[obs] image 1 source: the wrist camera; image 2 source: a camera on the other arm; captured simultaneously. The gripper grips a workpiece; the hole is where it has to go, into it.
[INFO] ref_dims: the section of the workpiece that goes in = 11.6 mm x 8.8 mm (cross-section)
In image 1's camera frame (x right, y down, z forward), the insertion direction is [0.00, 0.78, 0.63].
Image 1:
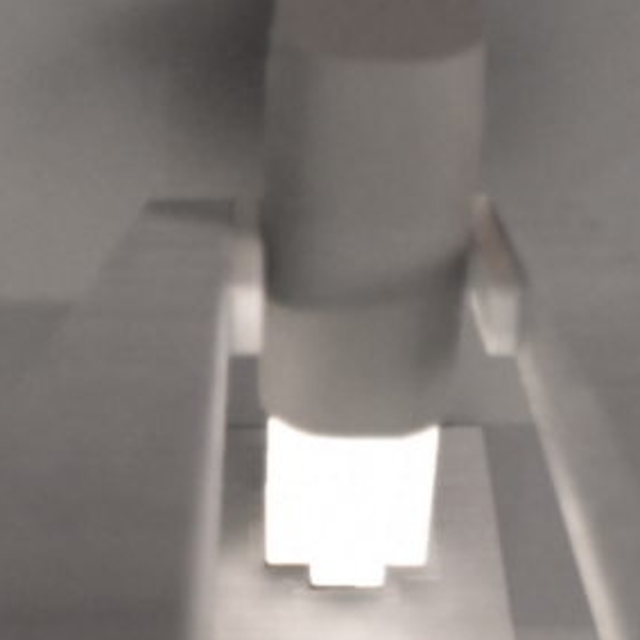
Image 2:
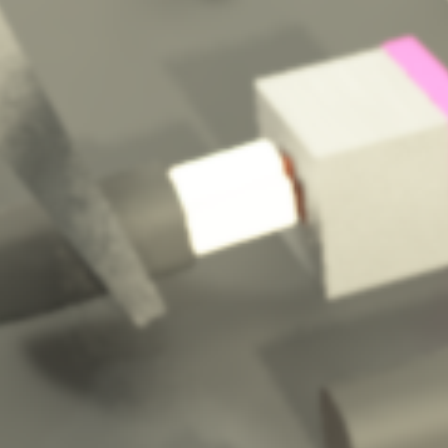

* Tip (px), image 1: (344,534)
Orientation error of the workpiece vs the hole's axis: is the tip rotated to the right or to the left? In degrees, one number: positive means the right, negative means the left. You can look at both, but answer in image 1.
-1
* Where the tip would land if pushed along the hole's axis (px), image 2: (289,178)
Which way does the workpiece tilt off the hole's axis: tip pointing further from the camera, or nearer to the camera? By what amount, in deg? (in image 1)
Nearer, 4°
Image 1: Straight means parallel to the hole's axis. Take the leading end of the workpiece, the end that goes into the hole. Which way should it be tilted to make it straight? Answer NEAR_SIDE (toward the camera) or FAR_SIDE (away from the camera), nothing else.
FAR_SIDE
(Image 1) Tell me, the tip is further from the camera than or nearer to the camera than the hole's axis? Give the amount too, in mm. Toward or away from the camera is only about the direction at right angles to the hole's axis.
Nearer, 1.7 mm
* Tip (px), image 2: (278,181)
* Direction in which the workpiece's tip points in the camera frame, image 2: [0.94, -0.29, 0.20]
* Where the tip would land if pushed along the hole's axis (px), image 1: (343,549)
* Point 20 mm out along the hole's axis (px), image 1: (350,338)
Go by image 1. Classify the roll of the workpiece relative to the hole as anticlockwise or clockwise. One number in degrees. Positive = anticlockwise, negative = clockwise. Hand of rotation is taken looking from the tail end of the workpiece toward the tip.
-1
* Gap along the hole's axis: 1.7 mm
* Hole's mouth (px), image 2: (290,188)
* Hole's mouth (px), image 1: (342,533)
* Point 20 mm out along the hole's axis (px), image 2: (157,224)
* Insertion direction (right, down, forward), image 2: [0.94, -0.25, 0.25]
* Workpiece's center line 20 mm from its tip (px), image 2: (145,223)
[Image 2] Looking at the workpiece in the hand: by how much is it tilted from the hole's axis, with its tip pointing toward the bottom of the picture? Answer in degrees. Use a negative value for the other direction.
-3
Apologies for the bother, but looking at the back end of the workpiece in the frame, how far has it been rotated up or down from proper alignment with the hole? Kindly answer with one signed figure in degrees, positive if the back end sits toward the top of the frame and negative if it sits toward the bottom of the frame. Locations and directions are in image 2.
-3°
